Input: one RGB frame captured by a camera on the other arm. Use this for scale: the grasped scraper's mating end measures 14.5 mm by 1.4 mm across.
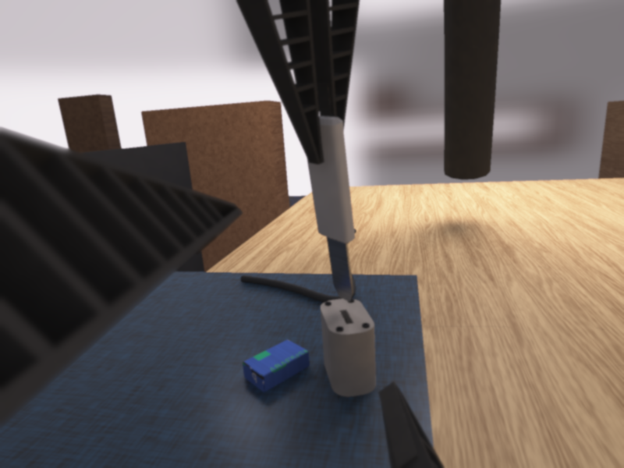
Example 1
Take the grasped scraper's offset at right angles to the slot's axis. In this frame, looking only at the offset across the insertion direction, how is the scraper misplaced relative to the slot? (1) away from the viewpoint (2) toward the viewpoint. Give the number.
1
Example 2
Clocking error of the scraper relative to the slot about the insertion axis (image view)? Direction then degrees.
CCW 35 deg
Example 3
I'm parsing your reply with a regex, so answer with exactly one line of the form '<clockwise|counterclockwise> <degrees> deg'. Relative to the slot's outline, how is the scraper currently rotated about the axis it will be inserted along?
counterclockwise 35 deg
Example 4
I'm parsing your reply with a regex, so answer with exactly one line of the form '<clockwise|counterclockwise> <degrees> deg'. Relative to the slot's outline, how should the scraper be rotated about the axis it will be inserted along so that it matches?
clockwise 35 deg
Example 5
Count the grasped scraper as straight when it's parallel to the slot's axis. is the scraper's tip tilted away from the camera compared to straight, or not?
yes
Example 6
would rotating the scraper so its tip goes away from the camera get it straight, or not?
no
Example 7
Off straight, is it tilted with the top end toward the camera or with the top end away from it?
Top toward
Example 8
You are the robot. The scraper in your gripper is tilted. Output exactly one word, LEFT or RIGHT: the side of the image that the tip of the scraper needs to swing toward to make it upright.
LEFT
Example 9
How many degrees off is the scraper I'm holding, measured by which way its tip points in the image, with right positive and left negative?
4°
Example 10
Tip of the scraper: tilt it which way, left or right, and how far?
4° to the left
